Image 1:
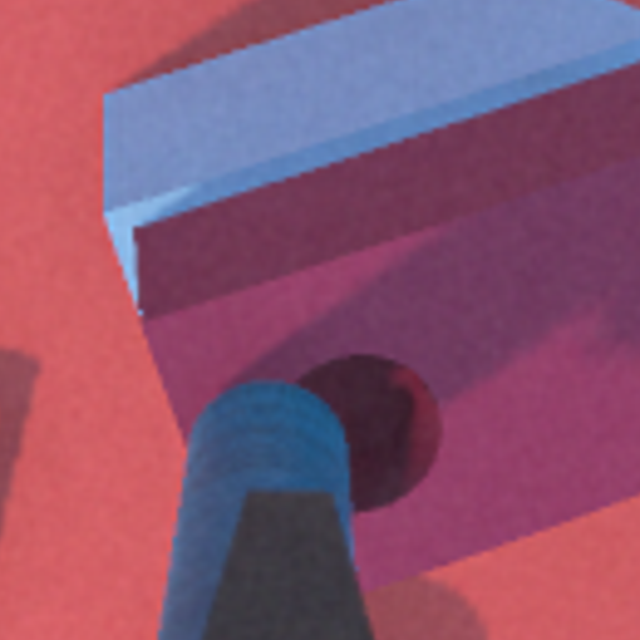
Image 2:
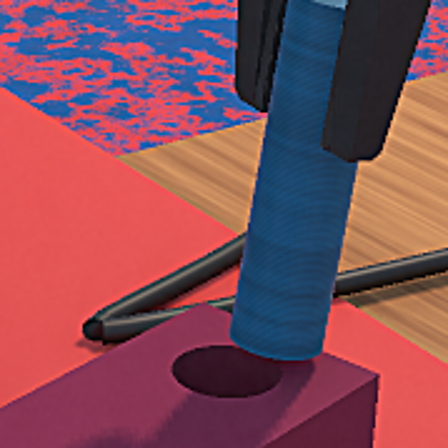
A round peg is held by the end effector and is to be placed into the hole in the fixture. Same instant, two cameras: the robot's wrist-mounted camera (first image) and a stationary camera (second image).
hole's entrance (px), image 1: (356, 436)
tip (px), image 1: (267, 453)
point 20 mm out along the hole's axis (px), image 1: (395, 532)
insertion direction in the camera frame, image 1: [-0.13, -0.23, 0.97]
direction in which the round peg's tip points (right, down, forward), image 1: [0.00, -0.23, 0.97]
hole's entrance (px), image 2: (226, 371)
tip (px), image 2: (275, 340)
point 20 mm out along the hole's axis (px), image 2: (234, 256)
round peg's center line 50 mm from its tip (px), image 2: (331, 38)
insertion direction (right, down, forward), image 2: [-0.08, 0.90, 0.42]
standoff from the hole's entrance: 3.3 mm
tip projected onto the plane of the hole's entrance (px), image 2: (274, 358)
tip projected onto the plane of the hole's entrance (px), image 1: (263, 439)
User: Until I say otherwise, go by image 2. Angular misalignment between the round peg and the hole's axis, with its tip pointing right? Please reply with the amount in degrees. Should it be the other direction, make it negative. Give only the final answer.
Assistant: -5.7
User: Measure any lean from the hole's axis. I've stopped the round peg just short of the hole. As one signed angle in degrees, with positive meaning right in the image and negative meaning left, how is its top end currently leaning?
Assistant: 5.7°
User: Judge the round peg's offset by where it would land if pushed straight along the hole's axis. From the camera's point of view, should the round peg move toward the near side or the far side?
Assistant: Toward the near side.
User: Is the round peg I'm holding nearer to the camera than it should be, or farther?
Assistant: It's farther than it should be.
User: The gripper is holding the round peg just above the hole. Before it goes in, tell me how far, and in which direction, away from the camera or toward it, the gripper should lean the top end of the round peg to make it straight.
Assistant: 4.8 degrees, toward the camera
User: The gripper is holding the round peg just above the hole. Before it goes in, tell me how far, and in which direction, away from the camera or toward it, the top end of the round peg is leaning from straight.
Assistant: 4.8 degrees, away from the camera
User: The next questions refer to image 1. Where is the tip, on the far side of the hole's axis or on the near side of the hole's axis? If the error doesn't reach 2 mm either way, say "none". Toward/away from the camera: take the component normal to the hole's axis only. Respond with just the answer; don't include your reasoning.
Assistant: near side
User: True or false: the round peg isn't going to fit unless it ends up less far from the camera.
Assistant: False
